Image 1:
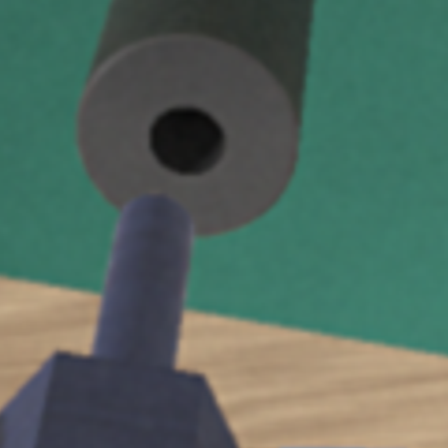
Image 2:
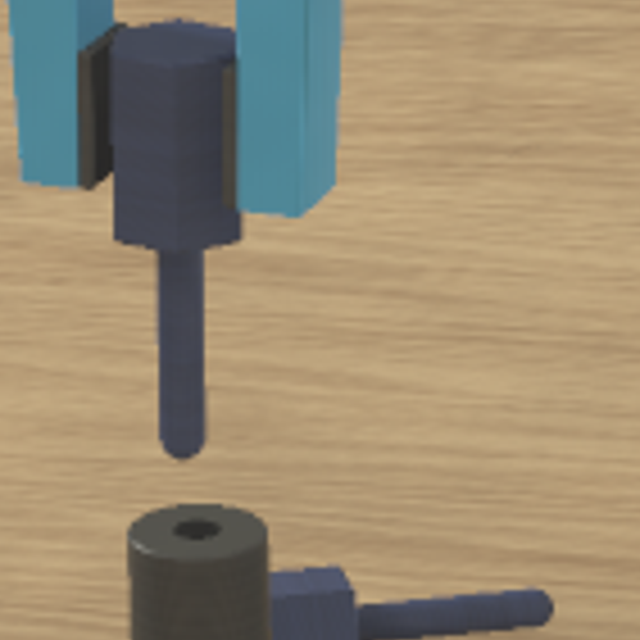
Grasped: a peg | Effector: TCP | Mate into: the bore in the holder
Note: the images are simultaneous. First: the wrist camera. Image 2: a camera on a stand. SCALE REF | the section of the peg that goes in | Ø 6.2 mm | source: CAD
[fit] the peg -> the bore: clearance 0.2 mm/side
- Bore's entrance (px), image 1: (187, 141)
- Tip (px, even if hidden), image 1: (158, 213)
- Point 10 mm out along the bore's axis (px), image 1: (175, 199)
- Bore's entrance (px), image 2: (197, 529)
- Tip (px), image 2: (183, 457)
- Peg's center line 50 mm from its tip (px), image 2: (177, 106)
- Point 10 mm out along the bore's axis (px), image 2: (195, 460)
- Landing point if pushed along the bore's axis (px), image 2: (185, 531)
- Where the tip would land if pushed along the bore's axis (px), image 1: (171, 150)
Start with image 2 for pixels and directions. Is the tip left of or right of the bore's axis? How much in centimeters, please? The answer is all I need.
Left, 0.2 cm
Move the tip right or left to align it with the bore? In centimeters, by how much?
Right, 0.2 cm
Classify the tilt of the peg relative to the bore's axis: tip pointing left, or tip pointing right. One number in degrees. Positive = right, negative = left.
-0.9
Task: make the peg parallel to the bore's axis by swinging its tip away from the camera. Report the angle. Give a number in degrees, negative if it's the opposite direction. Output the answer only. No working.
-1.0
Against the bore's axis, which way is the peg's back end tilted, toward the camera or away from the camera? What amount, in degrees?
Toward, 1.0°
